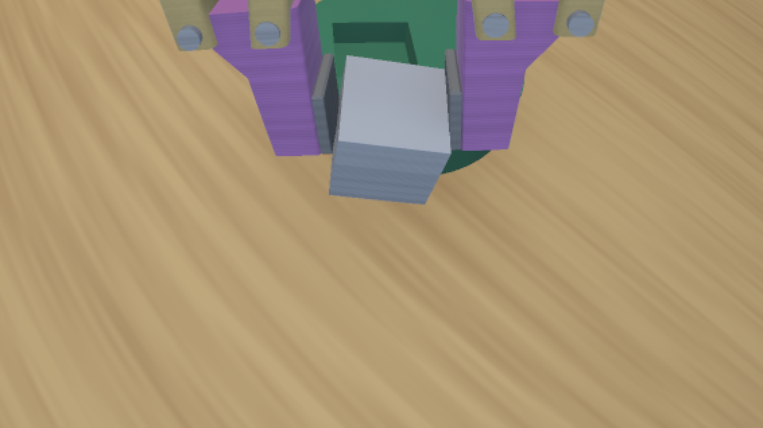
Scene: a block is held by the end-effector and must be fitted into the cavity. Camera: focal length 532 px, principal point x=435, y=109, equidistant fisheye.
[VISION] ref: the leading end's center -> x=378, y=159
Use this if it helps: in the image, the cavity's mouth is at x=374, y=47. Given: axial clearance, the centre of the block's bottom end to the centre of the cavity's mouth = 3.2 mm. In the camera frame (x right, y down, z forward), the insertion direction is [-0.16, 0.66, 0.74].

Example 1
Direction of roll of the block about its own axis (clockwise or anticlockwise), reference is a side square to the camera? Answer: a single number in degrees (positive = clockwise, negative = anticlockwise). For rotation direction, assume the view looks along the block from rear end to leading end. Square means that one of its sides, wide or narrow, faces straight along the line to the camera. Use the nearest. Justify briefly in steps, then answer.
Across its leading end, its midline runs from x=332, y=153 to x=423, y=164
Square to the camera, that would run from x=334, y=145 to x=422, y=172
So it's rolled about 13° anticlockwise
Answer: -13

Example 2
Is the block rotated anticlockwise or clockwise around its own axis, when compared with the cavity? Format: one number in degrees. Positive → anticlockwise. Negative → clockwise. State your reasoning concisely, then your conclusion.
Across its leading end, its midline runs from x=332, y=153 to x=423, y=164
Matched to the cavity, that would run from x=332, y=159 to x=423, y=158
So it's rolled about 8° clockwise
Answer: -8

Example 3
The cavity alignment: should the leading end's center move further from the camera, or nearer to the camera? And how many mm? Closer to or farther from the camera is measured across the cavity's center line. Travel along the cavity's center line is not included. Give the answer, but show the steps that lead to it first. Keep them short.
Leading end at x=378, y=159, cavity at x=374, y=47
Gap along the axis ≈ 3.2 mm
Pushed straight in, it lands at x=377, y=166
Its miss has a component of 117.0 px nearer to the camera
Scale that way ≈ 2.78 px/mm
Offset = 117.0 / 2.78 = 42.1 mm
Answer: further, 42.1 mm

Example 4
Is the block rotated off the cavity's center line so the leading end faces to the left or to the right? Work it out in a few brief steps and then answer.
Leading end at x=378, y=159
20 mm back along its center line: x=394, y=108
If it were straight, that would be at x=386, y=102
The difference has a component of 8.6 px to the right
At about 4.84 px/mm, that's 8.6 / 4.84 = 1.8 mm
Its rear end leans asin(1.8 / 20) = 5° that way, so its leading end points to the left
Answer: left
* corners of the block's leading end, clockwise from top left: x=335, y=115, x=423, y=126, x=424, y=204, x=328, y=195
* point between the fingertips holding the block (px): x=391, y=127
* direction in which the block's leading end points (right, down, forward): [-0.25, 0.59, 0.77]
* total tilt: 6 degrees
